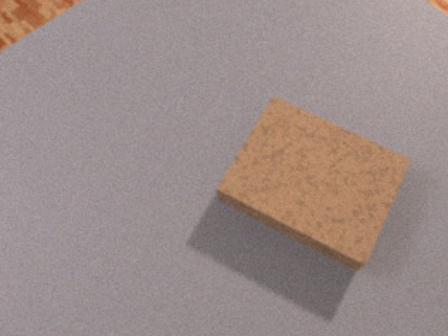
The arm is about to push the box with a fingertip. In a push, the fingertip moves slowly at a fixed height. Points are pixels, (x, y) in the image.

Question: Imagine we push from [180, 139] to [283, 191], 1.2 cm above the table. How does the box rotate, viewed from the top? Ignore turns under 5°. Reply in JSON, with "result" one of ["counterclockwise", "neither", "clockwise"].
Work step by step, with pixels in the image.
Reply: In the image, it goes mostly right.
The center of mass is at [312, 180].
The push's line passes below the center of mass.
Pushing right, below the center of mass, turns it counterclockwise.
Answer: {"result": "counterclockwise"}
